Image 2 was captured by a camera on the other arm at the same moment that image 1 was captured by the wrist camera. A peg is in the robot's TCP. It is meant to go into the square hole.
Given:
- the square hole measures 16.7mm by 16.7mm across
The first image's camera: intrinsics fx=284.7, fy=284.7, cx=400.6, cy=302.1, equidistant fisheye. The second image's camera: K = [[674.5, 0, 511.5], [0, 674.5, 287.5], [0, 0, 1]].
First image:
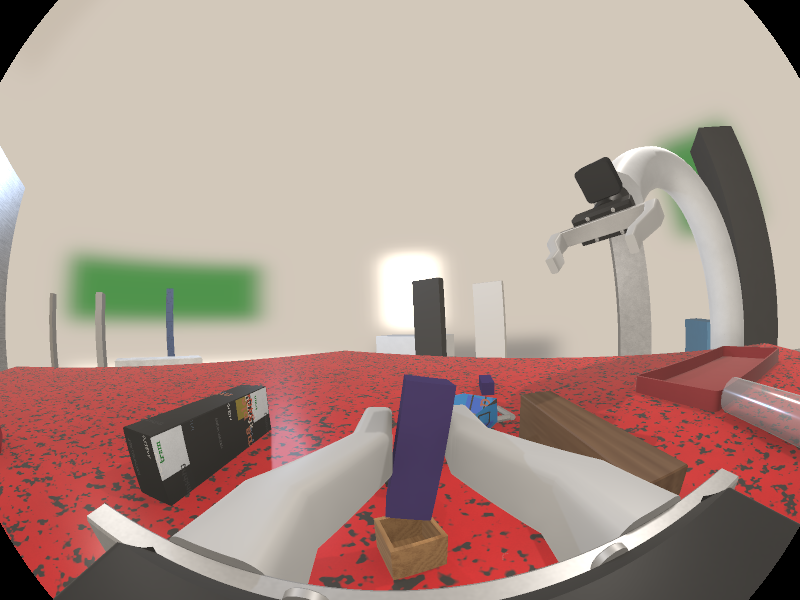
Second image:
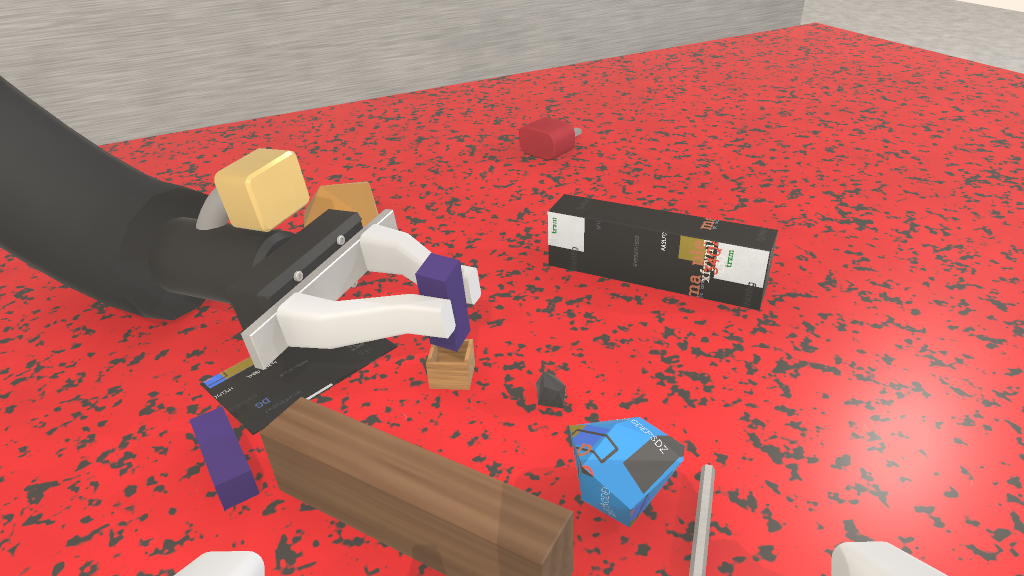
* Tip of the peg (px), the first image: [407, 507]
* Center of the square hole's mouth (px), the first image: [409, 527]
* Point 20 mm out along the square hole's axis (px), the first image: [406, 484]
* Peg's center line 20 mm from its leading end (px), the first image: [416, 458]
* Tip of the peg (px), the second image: [450, 337]
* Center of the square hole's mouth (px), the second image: [449, 351]
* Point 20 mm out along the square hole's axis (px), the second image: [445, 318]
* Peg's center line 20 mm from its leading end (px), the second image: [445, 308]
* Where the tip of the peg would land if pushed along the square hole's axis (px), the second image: [452, 351]
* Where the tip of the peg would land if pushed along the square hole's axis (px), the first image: [408, 525]
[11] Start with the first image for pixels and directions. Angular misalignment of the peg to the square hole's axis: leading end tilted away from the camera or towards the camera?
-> Towards
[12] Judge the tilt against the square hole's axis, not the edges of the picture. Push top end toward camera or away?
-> toward
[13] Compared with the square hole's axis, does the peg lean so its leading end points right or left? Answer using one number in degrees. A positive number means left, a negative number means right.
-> 10
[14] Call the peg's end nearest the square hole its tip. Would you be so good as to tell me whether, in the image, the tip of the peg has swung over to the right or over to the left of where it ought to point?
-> It has swung 10° over to the left.
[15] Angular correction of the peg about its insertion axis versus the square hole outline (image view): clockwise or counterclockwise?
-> counterclockwise
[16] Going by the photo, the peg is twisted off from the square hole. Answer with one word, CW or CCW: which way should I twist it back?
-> CCW
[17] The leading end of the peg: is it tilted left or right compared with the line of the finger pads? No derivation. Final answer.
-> Left
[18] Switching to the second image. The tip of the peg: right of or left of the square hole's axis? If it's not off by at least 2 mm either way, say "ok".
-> ok
